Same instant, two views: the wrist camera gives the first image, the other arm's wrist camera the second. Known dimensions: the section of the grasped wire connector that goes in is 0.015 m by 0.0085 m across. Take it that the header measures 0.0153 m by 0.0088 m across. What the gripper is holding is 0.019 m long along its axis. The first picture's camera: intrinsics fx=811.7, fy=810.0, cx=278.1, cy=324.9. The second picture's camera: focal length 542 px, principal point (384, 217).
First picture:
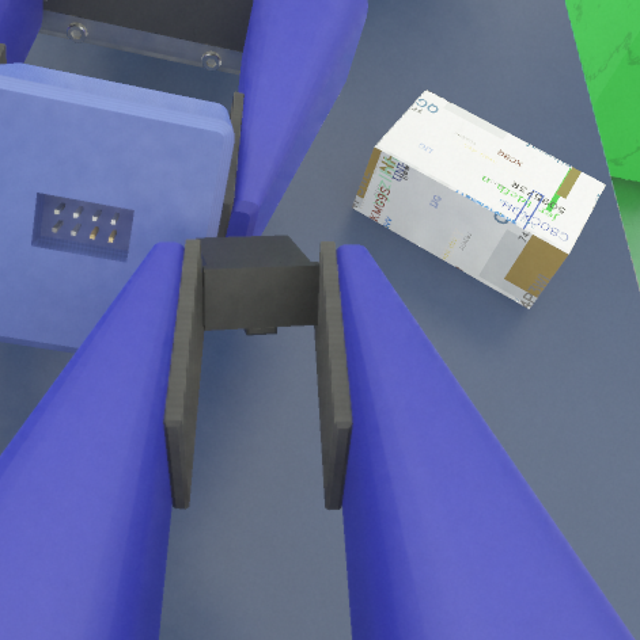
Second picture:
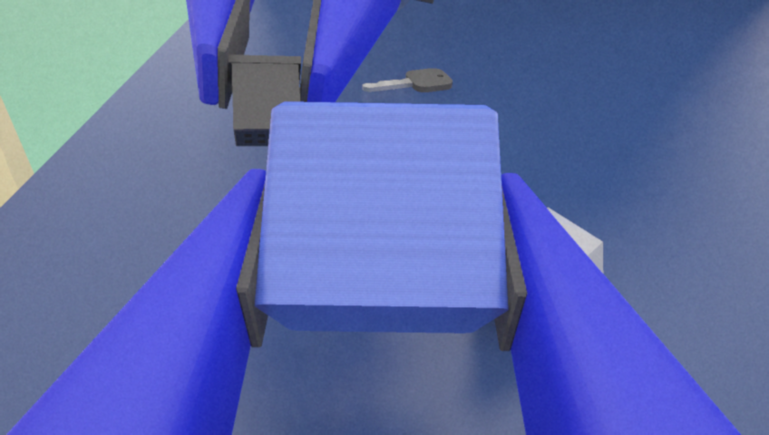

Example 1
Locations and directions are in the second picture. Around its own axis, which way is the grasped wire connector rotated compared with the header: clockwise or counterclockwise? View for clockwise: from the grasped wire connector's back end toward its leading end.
counterclockwise
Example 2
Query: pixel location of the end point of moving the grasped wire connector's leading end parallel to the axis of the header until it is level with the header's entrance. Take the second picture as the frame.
(267, 144)
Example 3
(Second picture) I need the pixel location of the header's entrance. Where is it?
(380, 145)
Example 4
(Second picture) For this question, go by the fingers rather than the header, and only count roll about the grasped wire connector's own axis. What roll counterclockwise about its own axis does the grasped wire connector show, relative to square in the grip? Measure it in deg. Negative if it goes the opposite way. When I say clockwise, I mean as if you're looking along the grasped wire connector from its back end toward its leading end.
0
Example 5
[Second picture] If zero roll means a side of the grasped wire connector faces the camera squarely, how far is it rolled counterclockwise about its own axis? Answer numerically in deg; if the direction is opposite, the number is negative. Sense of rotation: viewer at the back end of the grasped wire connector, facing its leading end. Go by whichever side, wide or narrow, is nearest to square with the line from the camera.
1
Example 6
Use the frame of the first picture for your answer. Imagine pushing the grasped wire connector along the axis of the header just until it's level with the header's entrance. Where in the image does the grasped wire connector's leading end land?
(241, 259)
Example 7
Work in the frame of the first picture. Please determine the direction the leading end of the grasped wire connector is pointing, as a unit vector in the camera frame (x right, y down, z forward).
[-0.20, -0.34, 0.92]
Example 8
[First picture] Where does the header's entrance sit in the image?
(82, 228)
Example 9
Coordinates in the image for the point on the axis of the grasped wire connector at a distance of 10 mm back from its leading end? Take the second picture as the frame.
(266, 100)
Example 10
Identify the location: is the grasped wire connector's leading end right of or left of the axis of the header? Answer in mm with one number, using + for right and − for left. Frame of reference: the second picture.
-25.7
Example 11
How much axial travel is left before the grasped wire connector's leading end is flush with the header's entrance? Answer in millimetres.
1.5 mm
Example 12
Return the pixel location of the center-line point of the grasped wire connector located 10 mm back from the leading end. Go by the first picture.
(252, 279)
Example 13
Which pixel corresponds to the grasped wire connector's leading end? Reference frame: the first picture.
(241, 261)
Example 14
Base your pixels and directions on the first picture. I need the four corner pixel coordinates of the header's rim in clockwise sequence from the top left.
(36, 192), (134, 210), (126, 262), (30, 246)
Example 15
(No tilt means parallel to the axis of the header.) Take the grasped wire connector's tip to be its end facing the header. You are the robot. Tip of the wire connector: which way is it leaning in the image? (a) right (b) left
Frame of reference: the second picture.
a
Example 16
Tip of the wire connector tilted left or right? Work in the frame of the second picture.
Right
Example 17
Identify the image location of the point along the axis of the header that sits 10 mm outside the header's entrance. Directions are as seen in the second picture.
(381, 106)
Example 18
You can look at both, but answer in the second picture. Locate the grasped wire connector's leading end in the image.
(268, 138)
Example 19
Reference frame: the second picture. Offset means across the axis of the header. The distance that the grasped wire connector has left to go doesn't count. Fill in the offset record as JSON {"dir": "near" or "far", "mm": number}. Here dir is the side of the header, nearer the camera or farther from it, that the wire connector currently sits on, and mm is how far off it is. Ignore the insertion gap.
{"dir": "far", "mm": 3.6}
